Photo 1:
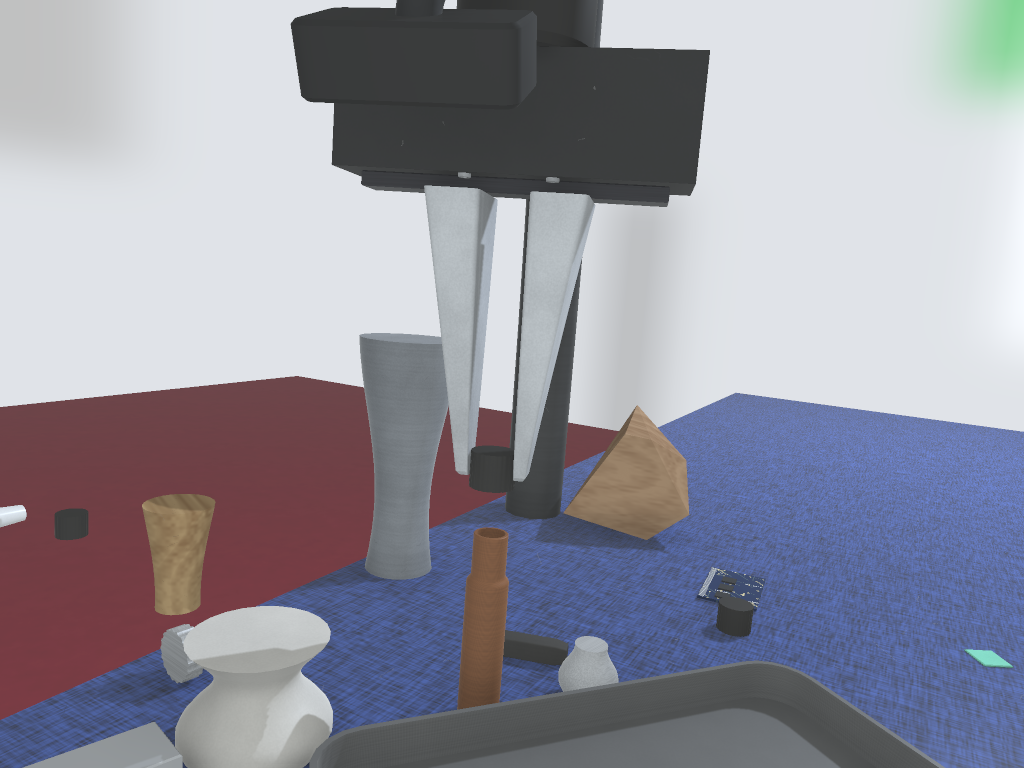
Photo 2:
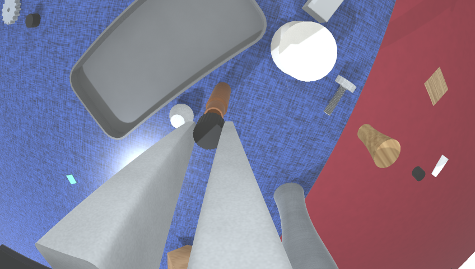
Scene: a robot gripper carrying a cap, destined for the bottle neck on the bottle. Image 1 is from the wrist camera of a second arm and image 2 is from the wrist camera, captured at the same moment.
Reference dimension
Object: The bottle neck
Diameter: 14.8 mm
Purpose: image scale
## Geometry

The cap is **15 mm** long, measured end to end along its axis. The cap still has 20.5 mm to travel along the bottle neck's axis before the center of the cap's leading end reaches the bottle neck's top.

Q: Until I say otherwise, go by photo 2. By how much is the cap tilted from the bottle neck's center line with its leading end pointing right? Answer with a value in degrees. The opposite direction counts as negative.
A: 0
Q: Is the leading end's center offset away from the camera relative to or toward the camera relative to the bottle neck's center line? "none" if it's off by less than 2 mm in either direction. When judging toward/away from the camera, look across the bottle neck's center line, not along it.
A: none
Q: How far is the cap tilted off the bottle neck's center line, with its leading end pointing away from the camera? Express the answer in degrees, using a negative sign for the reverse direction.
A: 0
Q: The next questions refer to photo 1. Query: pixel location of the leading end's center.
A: (491, 486)
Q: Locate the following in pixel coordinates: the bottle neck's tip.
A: (491, 533)
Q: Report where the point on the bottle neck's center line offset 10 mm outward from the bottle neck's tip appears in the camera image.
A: (492, 510)
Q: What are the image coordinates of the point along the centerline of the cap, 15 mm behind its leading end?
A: (494, 451)
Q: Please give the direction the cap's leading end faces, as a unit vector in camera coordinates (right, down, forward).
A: [-0.08, 0.99, 0.14]
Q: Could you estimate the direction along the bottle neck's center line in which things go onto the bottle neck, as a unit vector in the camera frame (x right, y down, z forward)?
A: [-0.08, 0.99, 0.14]
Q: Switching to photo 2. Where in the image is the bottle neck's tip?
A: (213, 116)
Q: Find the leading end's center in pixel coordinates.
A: (211, 125)
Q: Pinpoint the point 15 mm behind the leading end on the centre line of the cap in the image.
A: (208, 135)
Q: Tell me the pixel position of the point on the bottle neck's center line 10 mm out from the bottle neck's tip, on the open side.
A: (211, 121)
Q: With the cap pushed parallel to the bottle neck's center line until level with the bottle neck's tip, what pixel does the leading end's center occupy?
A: (214, 115)
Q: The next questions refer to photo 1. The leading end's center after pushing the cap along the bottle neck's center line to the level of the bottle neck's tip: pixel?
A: (488, 533)
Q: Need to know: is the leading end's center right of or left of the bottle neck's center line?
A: left
